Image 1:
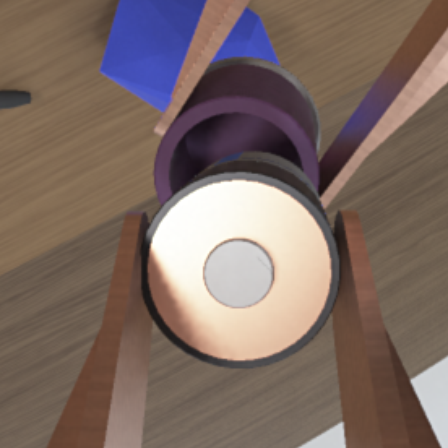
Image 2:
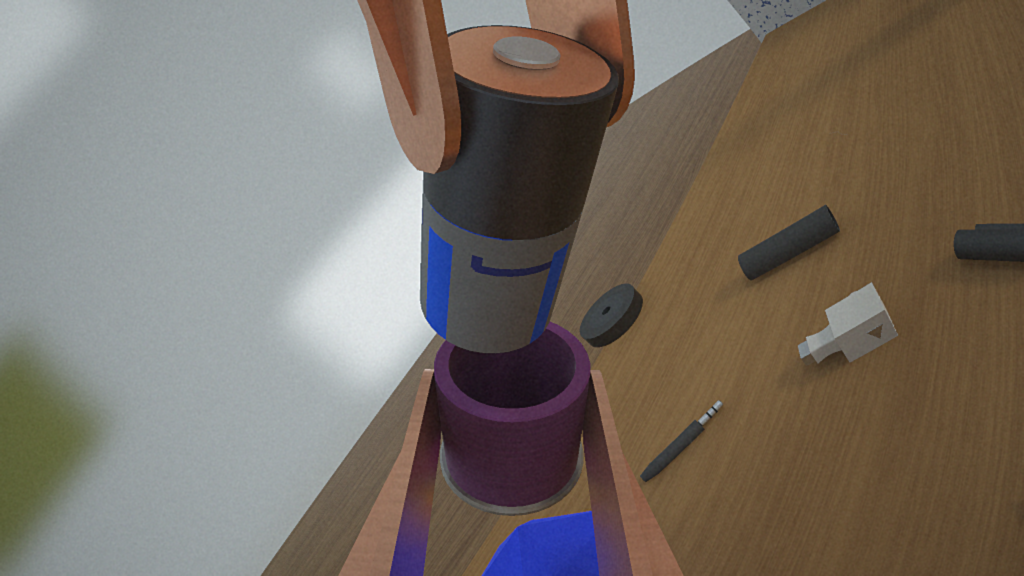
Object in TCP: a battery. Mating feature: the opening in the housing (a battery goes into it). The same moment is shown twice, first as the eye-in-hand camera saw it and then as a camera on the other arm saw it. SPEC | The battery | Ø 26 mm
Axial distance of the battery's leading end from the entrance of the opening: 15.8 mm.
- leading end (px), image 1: [253, 221]
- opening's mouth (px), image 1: [235, 177]
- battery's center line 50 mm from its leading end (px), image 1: [238, 272]
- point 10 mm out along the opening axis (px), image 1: [233, 194]
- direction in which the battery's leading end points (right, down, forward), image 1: [0.06, 0.00, 1.00]
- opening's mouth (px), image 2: [512, 361]
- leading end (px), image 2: [486, 299]
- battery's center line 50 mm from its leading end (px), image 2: [526, 56]
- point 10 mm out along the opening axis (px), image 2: [512, 324]
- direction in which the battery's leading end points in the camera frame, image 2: [-0.14, 0.67, 0.73]
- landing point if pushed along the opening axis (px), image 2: [488, 359]
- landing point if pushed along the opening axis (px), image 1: [255, 192]
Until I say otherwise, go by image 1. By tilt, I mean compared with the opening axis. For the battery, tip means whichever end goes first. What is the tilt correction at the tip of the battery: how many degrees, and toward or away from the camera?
14° toward the camera
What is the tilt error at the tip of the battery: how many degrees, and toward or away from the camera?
14° away from the camera
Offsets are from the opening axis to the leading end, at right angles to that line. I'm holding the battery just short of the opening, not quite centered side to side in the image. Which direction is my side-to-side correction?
Leftward.
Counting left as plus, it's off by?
-4.3 mm
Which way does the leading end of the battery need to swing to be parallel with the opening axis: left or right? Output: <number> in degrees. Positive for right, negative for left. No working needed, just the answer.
-2
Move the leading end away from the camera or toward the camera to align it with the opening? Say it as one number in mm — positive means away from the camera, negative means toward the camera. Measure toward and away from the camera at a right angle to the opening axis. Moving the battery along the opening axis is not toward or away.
-2.6
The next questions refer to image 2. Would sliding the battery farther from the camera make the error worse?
Yes
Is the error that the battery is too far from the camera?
Yes
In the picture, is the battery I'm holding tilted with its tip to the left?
Yes
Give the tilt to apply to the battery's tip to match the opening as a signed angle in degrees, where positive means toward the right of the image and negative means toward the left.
+7°
